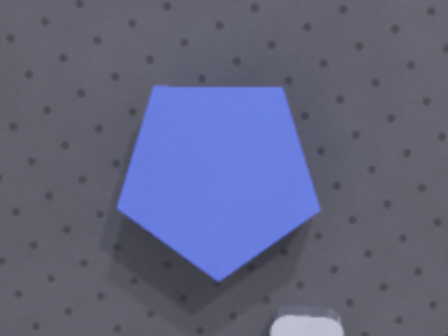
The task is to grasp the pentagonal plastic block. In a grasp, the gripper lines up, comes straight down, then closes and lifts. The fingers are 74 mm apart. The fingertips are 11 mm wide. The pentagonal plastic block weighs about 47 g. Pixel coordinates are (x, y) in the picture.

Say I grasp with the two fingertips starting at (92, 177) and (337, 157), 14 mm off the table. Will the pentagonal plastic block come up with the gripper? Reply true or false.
true
